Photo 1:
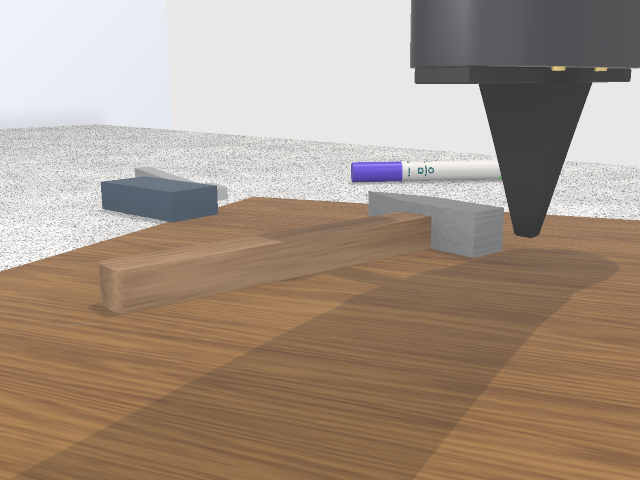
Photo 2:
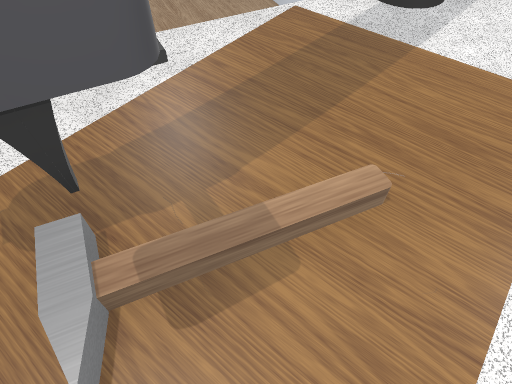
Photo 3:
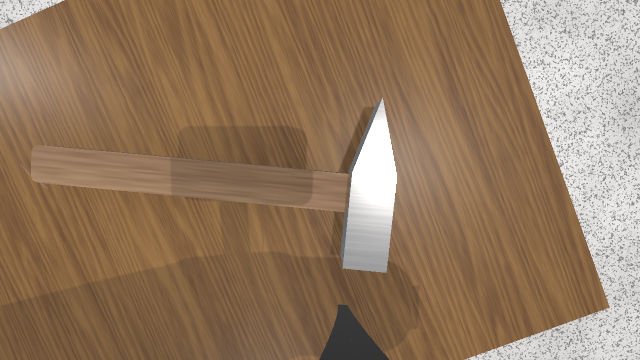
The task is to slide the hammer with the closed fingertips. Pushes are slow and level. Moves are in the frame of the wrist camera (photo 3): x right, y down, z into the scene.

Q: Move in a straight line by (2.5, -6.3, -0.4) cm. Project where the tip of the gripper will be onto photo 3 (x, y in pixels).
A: (393, 189)

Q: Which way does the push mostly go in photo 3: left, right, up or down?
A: up

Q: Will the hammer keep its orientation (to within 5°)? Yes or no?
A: No

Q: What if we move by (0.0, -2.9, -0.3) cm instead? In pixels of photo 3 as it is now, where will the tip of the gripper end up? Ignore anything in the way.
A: (343, 257)

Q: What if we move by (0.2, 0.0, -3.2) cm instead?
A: (355, 352)
